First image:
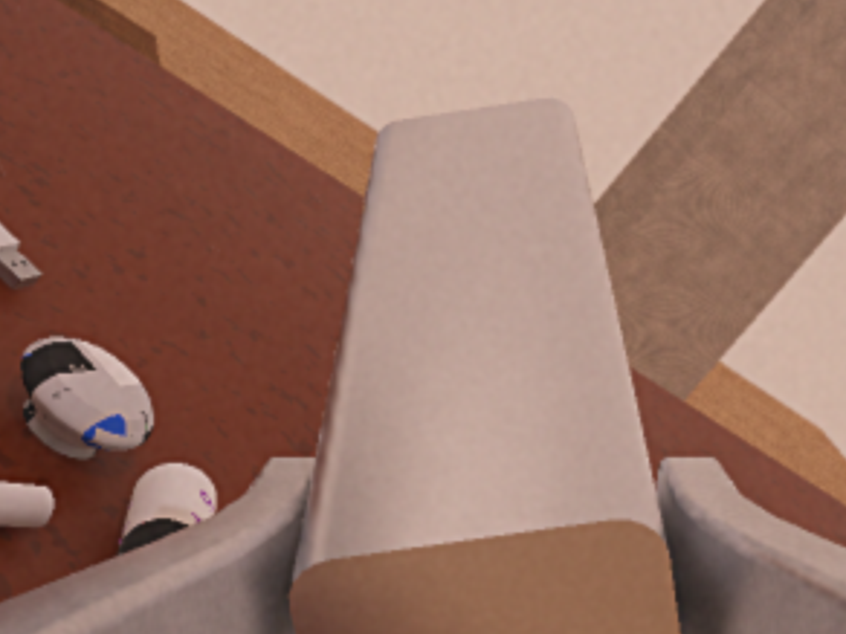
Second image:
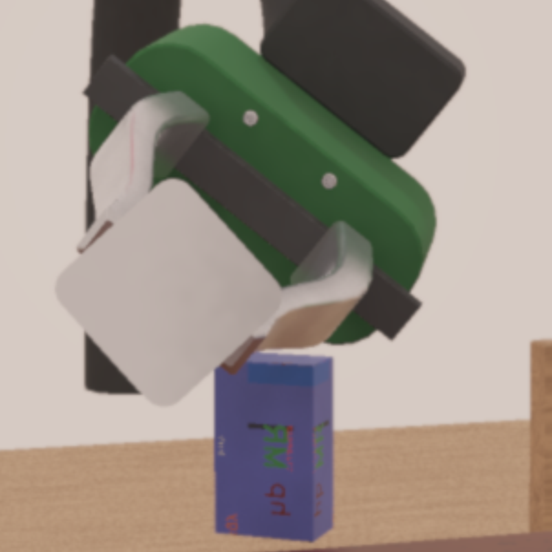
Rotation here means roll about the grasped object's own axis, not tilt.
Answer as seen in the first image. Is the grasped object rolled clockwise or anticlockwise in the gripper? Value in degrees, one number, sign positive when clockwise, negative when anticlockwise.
-9
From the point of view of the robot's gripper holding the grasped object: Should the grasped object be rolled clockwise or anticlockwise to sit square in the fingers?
Clockwise
